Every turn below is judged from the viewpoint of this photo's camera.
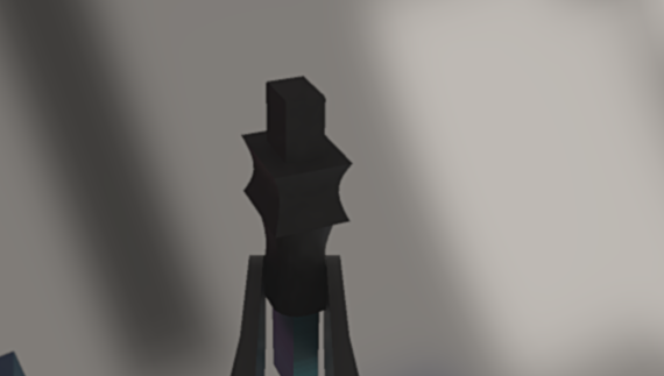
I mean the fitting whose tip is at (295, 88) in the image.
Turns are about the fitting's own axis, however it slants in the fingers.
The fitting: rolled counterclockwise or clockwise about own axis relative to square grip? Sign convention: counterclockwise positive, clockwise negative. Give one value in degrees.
21.7
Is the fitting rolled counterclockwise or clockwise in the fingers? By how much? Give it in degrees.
Counterclockwise, 21.7°
